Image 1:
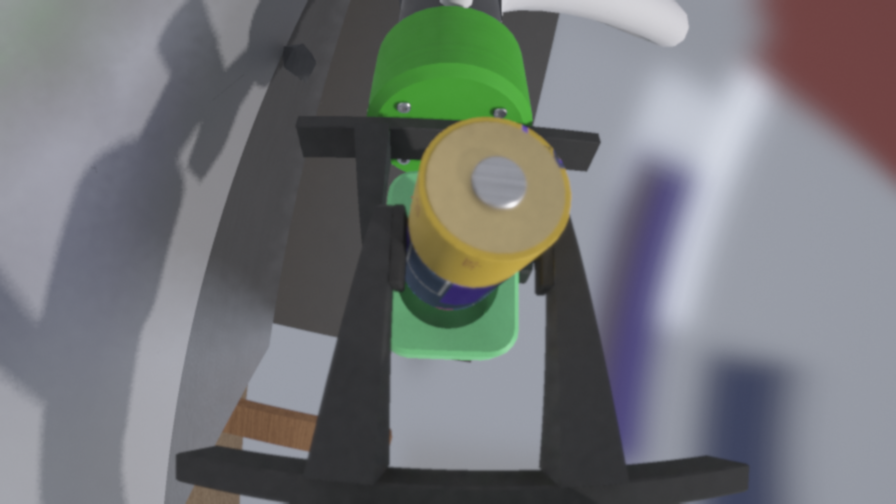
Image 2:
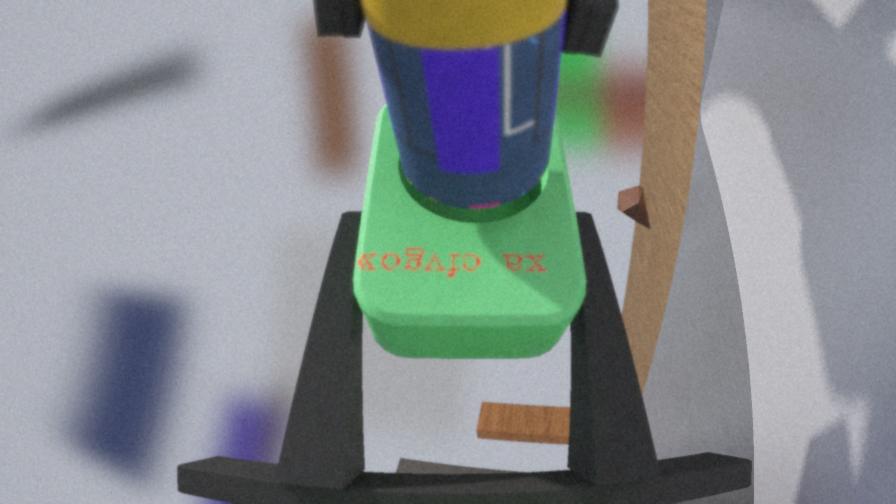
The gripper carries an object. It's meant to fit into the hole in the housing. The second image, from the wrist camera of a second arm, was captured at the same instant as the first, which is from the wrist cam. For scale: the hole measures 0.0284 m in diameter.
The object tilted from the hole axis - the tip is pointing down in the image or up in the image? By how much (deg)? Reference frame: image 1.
0°

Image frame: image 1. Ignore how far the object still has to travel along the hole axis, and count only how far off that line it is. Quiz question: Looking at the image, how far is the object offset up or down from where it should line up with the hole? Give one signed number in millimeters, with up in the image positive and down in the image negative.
+3 mm

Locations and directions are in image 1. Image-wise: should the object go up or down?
Down

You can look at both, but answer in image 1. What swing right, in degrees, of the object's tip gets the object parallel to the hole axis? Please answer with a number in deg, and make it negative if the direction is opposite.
+5

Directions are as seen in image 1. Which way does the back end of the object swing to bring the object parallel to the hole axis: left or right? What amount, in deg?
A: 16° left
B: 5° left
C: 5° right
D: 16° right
B

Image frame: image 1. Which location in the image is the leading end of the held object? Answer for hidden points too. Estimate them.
(450, 261)

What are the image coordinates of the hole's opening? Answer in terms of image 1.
(448, 277)

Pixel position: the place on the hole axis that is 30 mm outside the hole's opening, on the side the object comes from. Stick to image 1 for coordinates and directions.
(458, 245)

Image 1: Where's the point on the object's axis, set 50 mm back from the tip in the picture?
(498, 183)

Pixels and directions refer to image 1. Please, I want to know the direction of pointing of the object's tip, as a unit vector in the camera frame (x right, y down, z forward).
[-0.16, 0.26, 0.95]

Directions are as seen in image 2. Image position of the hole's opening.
(473, 161)

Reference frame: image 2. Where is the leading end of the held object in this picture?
(475, 150)

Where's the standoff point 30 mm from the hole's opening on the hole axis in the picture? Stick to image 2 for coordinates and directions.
(480, 23)

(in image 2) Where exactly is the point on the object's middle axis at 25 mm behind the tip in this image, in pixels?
(466, 27)

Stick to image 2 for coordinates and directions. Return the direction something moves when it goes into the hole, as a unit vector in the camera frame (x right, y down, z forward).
[0.00, 0.50, 0.87]

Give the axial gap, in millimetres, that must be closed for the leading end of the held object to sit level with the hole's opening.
6 mm

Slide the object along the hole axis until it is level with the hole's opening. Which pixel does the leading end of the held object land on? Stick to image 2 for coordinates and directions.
(473, 172)

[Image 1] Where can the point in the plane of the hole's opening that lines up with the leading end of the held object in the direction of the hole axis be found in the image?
(448, 267)

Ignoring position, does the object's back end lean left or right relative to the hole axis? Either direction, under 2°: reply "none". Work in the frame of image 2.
Left

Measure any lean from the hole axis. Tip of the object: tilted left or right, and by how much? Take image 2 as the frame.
Right by 5°
